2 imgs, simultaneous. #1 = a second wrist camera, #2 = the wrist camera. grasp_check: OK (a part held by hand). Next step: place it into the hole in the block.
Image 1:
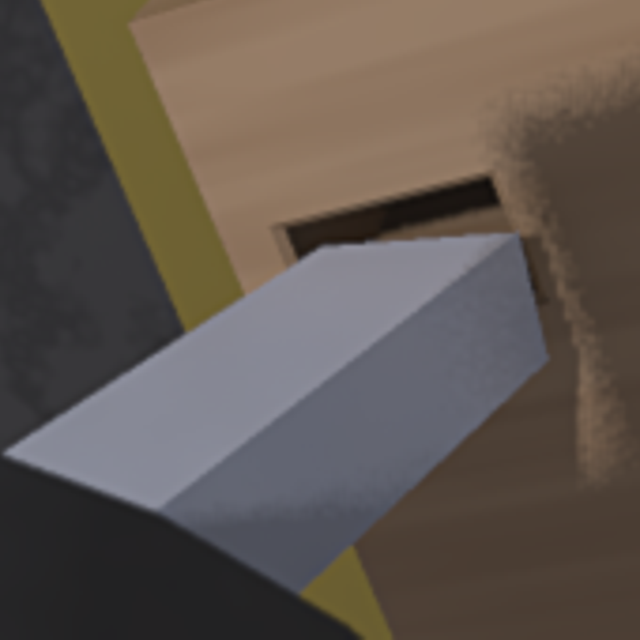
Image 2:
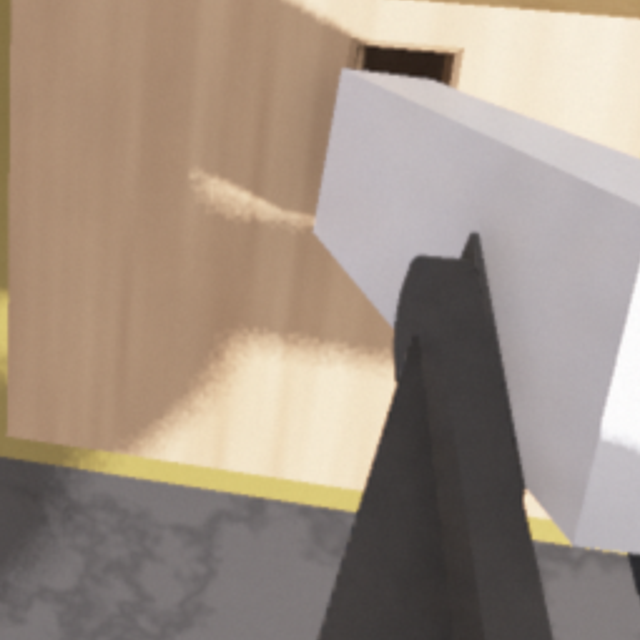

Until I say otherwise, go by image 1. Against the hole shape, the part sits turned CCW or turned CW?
CW

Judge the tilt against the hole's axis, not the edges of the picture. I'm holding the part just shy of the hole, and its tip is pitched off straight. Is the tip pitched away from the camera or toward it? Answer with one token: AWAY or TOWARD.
AWAY

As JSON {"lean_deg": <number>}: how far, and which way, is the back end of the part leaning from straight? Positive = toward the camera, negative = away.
{"lean_deg": 2}

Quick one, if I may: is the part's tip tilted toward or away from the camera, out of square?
Away

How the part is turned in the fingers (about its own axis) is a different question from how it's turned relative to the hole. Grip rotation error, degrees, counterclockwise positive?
-2°

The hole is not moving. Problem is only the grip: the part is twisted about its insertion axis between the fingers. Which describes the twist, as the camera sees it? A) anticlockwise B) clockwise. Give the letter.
B

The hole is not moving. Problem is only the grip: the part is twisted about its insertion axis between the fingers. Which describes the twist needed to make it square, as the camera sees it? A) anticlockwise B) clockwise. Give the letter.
A

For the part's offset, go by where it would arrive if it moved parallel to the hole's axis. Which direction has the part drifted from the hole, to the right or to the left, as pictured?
It has drifted to the right.

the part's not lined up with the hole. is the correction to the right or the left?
to the left

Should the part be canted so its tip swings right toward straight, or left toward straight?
Left

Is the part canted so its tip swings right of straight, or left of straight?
Right

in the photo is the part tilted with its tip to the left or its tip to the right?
right
